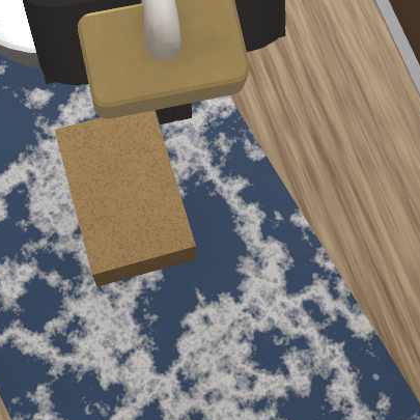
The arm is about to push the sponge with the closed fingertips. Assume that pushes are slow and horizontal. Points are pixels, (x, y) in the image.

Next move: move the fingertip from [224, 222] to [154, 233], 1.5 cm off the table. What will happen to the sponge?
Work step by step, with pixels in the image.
In the image, it goes mostly left.
The center of mass is at [125, 194].
The push's line passes below the center of mass.
Pushing left, below the center of mass, turns it clockwise.
Answer: It slides, and turns clockwise by about 20° (seen from above).
